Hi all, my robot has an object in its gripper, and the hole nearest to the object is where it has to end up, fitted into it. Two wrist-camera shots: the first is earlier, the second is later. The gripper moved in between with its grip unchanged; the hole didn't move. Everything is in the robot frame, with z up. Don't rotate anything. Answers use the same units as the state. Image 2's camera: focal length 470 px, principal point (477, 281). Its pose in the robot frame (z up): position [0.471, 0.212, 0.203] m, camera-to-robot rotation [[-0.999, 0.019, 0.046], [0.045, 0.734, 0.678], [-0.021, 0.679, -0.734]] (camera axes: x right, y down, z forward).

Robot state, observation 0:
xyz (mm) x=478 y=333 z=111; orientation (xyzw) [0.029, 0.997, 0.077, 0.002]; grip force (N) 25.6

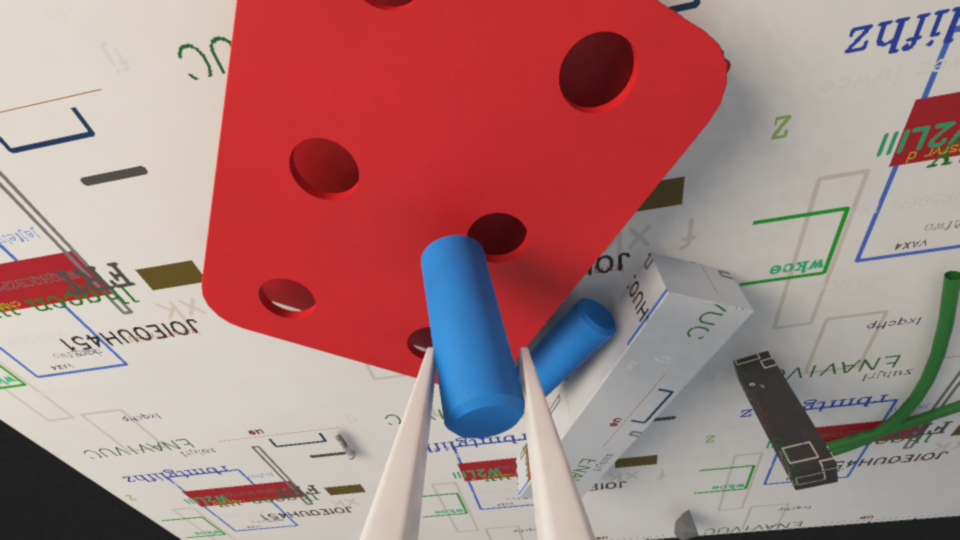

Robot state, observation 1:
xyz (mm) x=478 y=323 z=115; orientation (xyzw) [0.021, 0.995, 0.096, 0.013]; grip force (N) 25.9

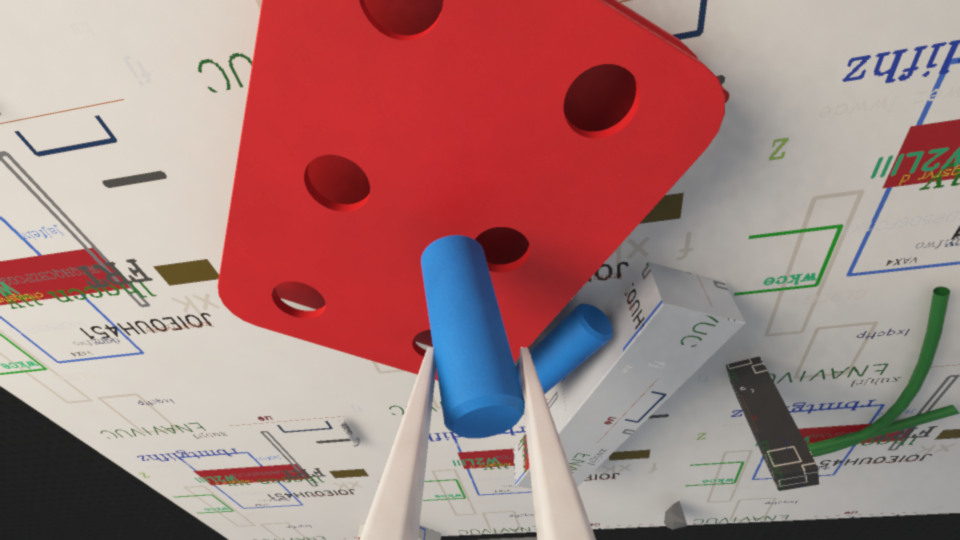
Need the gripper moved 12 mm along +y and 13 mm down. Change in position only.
x=0 y=12 z=-13
